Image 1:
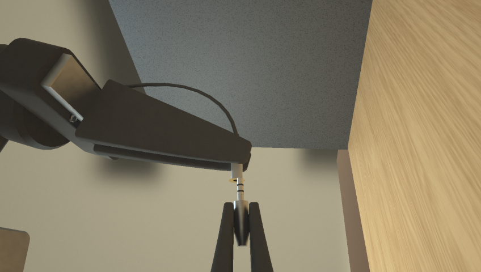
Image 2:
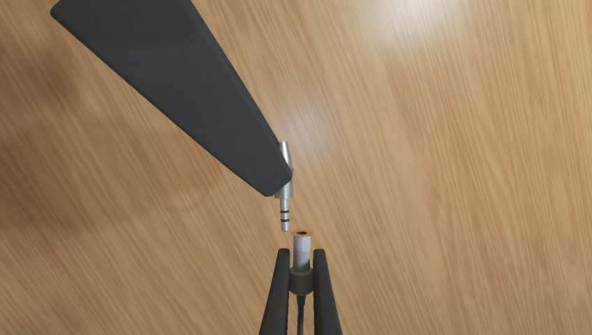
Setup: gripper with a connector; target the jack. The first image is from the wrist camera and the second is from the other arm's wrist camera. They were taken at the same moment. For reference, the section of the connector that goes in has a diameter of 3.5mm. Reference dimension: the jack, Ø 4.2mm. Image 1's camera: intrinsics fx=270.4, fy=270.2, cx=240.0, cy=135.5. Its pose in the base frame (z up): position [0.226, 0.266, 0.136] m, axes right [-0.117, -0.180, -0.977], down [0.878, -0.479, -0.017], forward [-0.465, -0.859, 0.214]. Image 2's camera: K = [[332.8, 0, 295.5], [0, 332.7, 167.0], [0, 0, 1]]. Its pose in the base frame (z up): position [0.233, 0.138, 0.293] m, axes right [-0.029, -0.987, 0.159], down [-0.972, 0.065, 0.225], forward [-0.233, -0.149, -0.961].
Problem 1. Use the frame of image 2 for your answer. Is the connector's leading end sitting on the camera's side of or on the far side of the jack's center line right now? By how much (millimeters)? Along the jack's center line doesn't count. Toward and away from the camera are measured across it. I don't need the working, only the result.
Far side, 2.1 mm
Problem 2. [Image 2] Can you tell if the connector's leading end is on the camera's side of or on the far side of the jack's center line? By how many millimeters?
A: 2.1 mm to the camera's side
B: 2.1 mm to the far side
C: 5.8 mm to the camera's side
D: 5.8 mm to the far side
B
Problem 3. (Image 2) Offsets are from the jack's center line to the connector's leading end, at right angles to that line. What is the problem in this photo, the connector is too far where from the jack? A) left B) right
A
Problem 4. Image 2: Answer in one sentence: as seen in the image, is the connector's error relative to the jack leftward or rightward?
Its error is leftward.
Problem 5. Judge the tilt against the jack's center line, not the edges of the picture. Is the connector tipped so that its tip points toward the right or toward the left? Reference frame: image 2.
Its tip points toward the right.
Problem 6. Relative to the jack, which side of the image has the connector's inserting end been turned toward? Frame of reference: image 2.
Right
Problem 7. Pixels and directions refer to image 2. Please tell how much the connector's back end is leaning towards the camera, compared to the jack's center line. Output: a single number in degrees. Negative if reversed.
-1
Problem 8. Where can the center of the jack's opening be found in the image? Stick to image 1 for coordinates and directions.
(236, 180)
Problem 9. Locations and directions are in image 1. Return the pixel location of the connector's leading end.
(240, 177)
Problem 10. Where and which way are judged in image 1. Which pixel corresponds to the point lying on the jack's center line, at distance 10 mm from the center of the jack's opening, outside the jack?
(236, 197)
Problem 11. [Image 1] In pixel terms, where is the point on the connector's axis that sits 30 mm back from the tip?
(241, 233)
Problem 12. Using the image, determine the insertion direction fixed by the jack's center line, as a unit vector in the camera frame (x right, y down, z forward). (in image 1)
[-0.01, -0.90, 0.44]
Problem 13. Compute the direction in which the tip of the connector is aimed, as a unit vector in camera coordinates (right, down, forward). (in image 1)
[-0.03, -0.87, 0.49]
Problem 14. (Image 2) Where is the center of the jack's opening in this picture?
(301, 233)
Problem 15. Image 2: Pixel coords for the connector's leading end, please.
(285, 230)
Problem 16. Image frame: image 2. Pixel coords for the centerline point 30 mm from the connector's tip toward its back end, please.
(281, 157)
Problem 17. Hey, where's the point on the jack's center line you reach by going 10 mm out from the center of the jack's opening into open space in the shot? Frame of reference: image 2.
(302, 208)
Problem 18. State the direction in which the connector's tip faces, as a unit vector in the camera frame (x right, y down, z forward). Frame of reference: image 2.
[0.05, 1.00, 0.09]
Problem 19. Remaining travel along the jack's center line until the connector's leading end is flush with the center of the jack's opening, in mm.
0.2 mm
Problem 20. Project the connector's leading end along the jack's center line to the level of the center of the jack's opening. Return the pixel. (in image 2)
(285, 231)
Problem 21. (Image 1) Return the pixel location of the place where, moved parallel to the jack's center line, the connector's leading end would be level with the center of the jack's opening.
(240, 177)
